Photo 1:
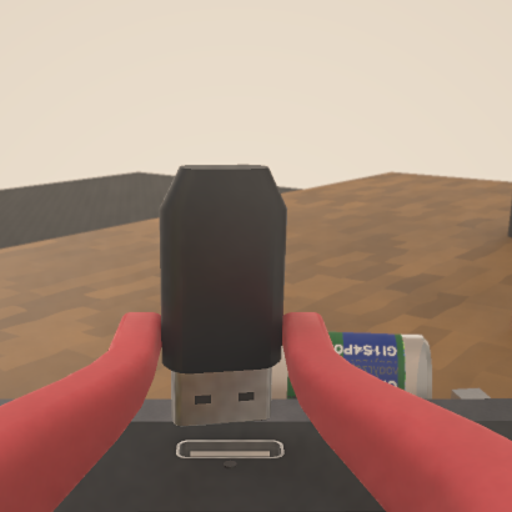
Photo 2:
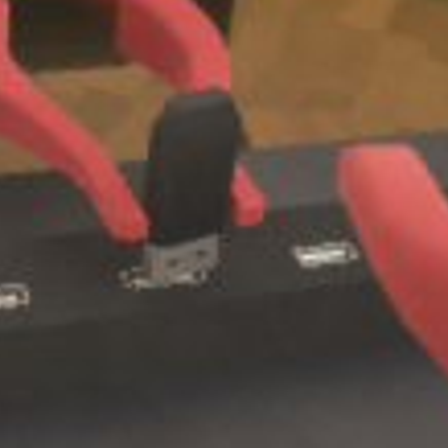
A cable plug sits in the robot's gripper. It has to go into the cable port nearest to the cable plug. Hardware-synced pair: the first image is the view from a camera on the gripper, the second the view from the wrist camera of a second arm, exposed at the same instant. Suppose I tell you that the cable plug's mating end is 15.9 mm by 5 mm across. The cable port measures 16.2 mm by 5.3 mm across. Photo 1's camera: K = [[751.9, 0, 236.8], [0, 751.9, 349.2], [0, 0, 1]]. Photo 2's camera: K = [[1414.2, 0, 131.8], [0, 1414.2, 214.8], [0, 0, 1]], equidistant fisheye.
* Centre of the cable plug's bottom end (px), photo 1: (221, 417)
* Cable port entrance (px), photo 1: (230, 449)
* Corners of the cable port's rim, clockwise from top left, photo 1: (180, 441), (279, 441), (281, 457), (178, 457)
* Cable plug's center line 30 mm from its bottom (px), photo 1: (223, 234)
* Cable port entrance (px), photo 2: (163, 275)
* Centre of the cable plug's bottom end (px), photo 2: (178, 269)
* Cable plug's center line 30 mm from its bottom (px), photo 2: (194, 142)
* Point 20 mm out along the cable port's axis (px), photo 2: (174, 194)
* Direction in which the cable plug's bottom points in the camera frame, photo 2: [-0.09, 0.82, 0.56]
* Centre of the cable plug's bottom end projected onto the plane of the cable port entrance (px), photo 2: (175, 285)
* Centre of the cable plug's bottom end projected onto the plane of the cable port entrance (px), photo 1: (221, 439)

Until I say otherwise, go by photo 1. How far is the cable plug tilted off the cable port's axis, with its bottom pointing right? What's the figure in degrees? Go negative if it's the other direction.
-1

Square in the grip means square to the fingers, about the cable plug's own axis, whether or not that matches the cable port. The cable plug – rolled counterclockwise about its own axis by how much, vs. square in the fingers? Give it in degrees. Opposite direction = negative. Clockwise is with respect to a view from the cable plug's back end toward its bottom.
12

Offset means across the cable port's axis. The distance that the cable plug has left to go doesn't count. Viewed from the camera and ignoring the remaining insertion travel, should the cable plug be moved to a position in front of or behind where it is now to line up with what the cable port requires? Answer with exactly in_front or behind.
in_front

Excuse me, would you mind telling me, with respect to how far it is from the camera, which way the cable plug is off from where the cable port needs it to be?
Too far from the camera

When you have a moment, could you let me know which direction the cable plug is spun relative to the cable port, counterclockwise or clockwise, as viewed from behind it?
Counterclockwise

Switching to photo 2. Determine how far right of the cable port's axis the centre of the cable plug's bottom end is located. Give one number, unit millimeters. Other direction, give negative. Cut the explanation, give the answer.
2.8

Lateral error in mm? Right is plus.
2.8 mm

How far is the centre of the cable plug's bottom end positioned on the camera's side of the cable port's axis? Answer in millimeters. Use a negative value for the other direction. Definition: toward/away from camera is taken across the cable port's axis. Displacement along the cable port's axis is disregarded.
2.5

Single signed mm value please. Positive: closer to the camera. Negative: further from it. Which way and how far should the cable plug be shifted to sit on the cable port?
-2.5
